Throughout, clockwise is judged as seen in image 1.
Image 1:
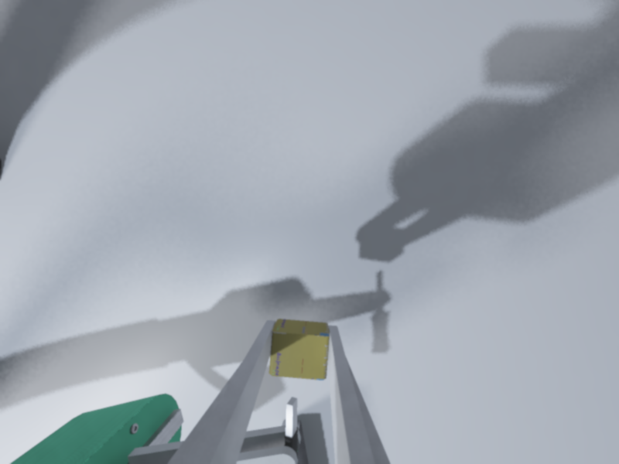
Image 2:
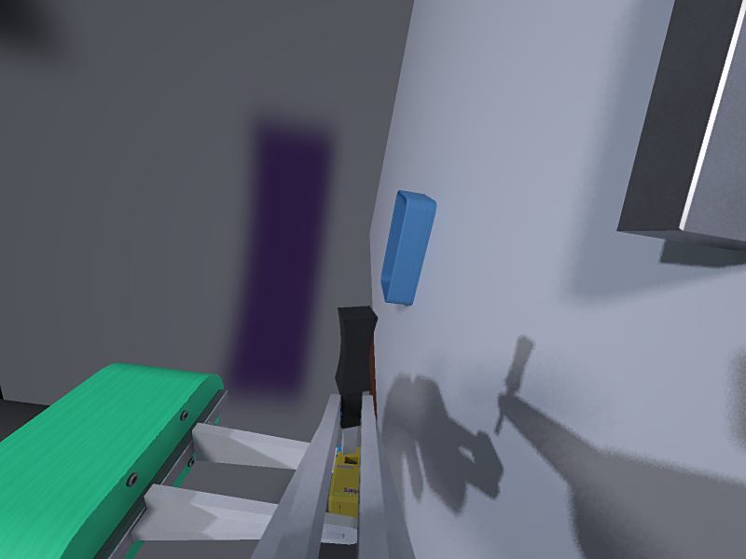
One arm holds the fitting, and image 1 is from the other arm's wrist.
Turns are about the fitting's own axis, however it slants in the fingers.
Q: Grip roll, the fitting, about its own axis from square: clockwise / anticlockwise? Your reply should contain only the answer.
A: Clockwise
